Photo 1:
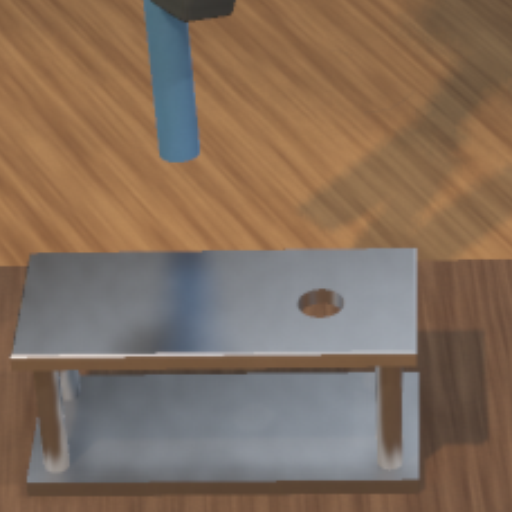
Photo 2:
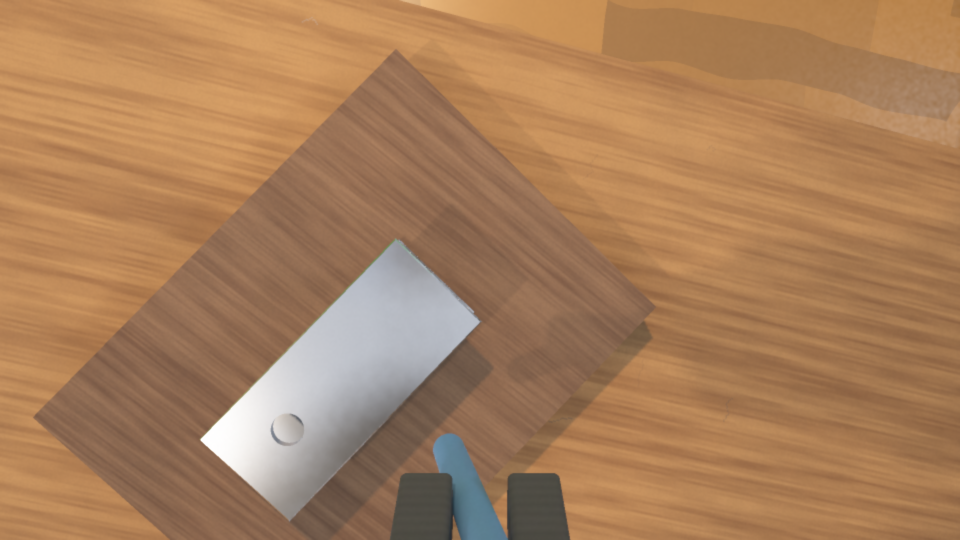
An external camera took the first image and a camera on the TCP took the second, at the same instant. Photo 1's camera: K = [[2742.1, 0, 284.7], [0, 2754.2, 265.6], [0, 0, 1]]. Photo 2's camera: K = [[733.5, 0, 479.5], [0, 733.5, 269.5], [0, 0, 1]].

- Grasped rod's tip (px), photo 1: [179, 152]
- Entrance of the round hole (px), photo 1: [320, 303]
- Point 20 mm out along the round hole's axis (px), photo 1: [317, 217]
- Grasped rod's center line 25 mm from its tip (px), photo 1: [168, 38]
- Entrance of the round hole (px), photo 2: [287, 429]
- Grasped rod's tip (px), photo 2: [448, 448]
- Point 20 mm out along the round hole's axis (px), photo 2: [272, 450]
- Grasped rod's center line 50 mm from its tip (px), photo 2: [480, 530]
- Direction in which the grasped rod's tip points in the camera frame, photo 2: [-0.16, -0.08, 0.98]
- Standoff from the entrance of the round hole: 13 mm
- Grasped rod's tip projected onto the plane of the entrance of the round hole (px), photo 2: [447, 436]
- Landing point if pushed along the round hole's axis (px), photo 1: [184, 205]

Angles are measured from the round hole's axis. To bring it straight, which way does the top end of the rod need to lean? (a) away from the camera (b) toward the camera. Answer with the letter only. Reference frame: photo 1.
b

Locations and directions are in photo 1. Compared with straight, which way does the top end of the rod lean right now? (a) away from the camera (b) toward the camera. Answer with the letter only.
a

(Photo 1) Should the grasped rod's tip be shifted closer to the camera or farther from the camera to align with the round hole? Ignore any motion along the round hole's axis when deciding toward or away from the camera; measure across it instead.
Closer

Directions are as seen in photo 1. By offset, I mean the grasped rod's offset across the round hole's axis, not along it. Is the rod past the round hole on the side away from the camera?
Yes

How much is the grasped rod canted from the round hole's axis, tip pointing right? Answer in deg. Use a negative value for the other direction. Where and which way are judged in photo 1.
1

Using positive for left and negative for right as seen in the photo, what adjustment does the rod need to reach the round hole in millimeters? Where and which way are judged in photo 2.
+43 mm

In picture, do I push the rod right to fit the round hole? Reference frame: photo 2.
No

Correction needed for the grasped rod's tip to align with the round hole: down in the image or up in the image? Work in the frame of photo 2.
Up
